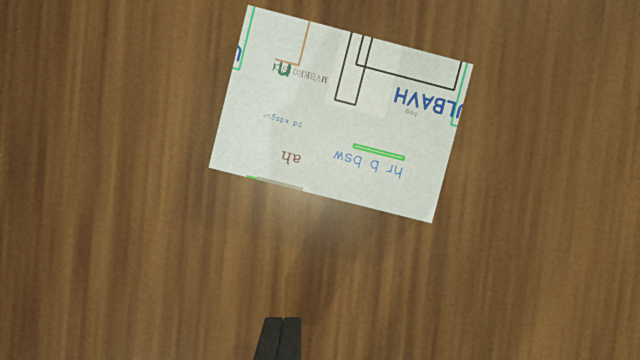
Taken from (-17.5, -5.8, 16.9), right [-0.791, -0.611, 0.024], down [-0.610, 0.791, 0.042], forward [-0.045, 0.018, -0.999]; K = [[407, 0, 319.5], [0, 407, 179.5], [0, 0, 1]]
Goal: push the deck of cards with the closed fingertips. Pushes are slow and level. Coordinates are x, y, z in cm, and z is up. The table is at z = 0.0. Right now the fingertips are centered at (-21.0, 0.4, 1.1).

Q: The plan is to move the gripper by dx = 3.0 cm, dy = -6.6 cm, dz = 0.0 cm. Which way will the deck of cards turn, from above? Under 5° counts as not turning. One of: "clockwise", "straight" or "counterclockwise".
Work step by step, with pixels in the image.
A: The push goes from (283, 342) to (325, 164).
In the image, it goes mostly up.
The center of mass is at (339, 118).
The push's line passes through the center of mass.
Pushing up, through the center of mass, slides it with almost no turn.
Answer: straight
